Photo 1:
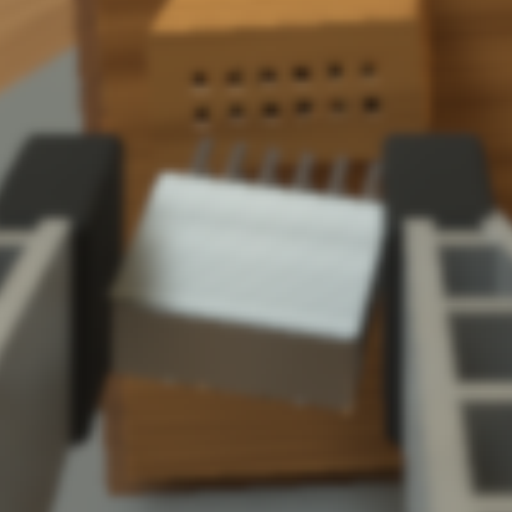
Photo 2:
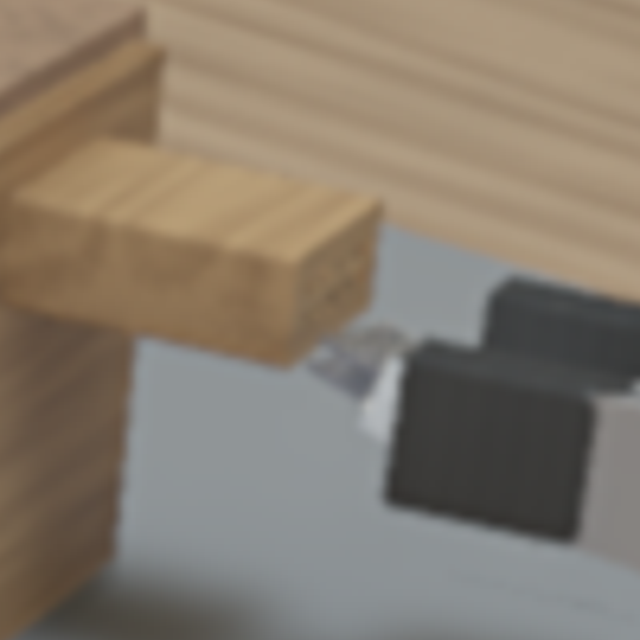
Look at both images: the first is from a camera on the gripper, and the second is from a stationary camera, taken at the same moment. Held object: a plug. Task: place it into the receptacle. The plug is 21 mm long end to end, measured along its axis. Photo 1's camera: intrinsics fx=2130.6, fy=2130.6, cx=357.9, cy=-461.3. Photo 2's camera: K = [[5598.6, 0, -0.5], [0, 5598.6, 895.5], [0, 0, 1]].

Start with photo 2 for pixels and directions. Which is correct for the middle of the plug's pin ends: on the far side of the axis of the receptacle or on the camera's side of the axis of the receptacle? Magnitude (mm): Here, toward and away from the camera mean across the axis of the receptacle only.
1.9 mm to the far side

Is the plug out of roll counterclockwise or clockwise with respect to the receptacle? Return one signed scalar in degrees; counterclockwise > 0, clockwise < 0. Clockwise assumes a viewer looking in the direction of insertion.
-9

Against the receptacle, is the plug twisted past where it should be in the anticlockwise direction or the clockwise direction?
clockwise

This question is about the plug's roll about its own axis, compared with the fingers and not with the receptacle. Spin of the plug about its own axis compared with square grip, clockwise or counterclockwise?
Clockwise

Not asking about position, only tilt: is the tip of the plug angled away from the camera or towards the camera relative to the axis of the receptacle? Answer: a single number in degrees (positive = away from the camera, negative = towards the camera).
2

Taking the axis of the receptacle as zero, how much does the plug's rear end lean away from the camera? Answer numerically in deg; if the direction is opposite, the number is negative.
-2

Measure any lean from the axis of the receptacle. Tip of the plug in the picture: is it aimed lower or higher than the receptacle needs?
higher

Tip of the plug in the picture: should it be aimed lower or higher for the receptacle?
lower

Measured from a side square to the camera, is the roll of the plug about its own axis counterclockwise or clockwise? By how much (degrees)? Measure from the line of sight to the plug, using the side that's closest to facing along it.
17° counterclockwise
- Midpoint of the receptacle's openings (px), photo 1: (286,93)
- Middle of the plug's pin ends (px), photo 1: (290,169)
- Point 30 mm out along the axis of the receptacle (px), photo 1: (247,222)
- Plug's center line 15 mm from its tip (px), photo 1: (249,294)
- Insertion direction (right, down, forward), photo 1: [0.04, 0.00, 1.00]
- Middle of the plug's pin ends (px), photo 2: (345,343)
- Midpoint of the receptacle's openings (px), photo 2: (335,283)
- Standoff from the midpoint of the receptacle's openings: 1.5 mm
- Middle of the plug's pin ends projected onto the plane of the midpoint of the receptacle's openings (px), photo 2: (329,340)
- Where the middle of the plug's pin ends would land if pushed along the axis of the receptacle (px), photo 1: (292,163)

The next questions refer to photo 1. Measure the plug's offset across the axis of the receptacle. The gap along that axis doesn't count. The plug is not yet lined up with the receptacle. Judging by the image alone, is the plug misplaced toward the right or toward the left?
Toward the right

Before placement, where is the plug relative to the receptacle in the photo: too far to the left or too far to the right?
It's too far to the right.
